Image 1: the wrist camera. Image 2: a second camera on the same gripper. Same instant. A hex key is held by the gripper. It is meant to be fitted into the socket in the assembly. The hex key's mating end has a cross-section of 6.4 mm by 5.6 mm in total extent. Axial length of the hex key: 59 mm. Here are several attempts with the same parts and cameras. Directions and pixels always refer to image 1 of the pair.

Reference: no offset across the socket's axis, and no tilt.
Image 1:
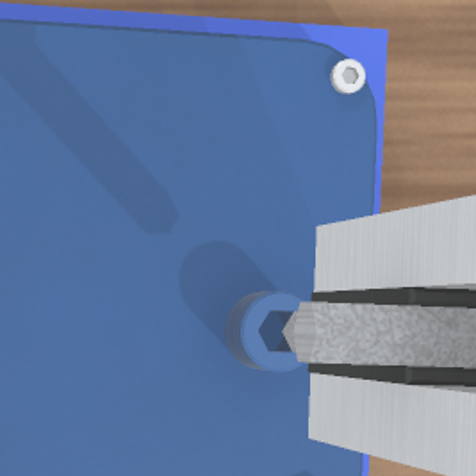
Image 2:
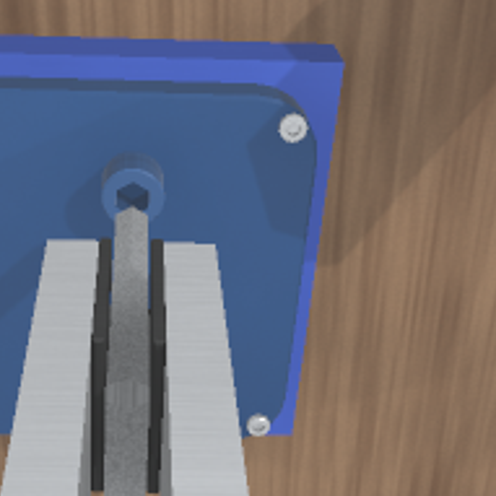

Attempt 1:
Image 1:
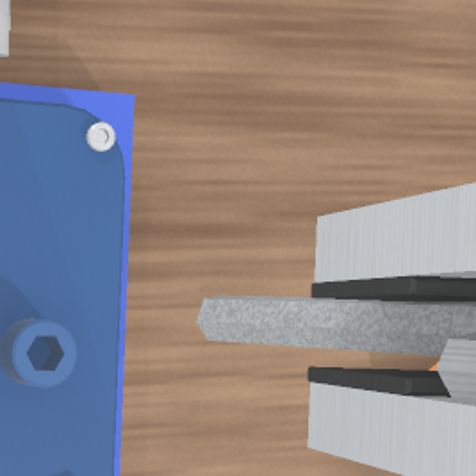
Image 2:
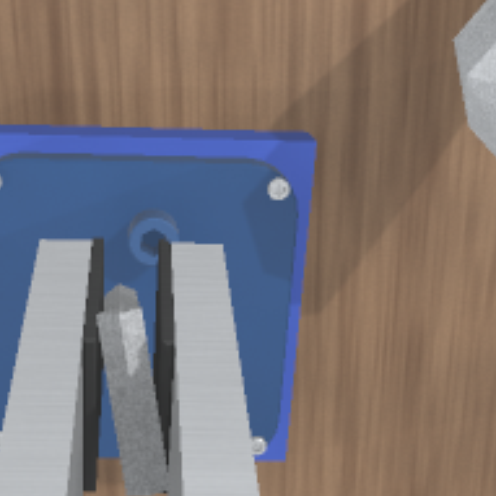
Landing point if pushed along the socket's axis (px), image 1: (78, 314)
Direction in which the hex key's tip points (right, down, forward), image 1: [-0.55, -0.06, 0.83]

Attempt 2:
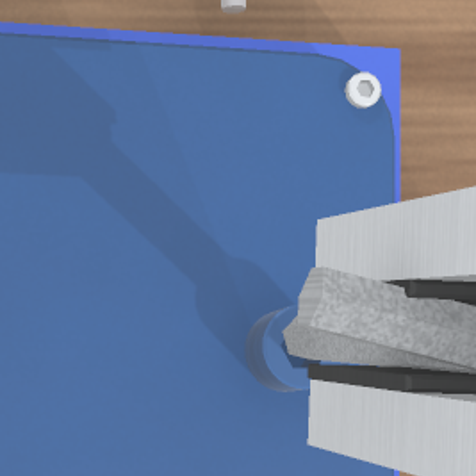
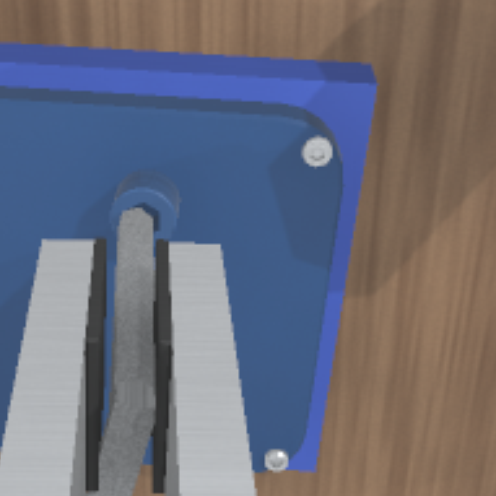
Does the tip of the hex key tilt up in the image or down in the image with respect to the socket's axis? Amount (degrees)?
6° up
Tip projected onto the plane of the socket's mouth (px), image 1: (302, 337)
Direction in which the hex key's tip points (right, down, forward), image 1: [-0.14, -0.04, 0.99]

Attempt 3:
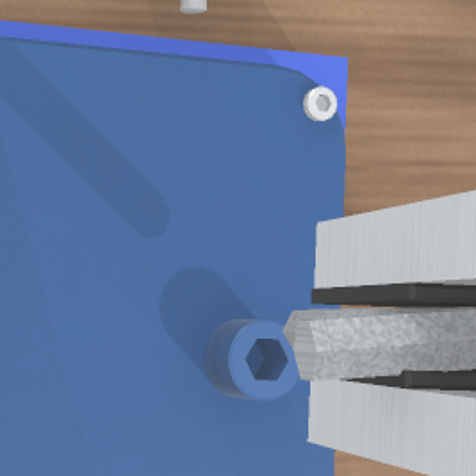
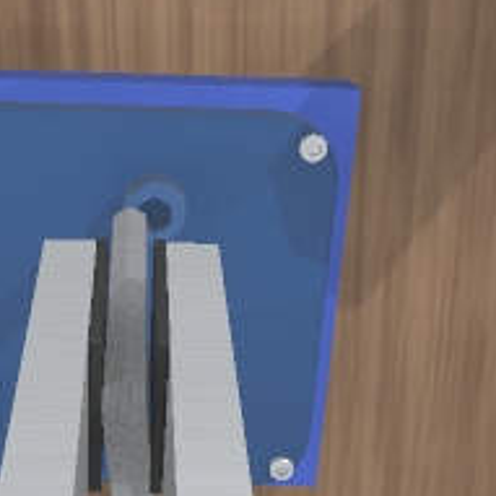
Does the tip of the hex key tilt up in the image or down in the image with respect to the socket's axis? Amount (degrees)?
1° up
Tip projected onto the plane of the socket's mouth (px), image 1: (274, 329)
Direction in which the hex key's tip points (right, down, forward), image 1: [-0.14, -0.04, 0.99]

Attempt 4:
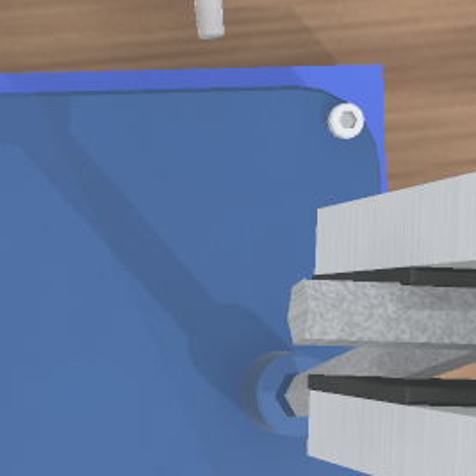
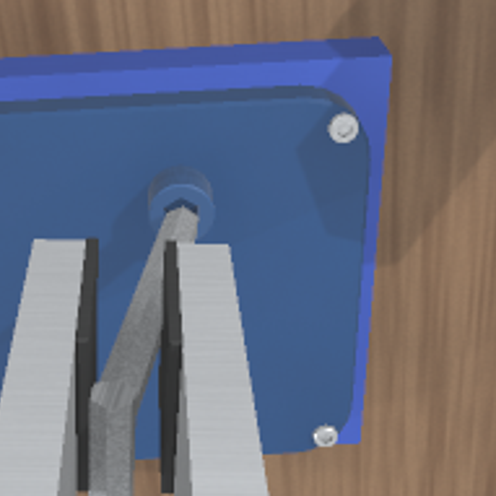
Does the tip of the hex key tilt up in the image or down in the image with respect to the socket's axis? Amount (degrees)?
11° down
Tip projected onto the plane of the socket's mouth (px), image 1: (299, 395)
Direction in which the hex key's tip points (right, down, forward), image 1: [-0.12, 0.16, 0.98]
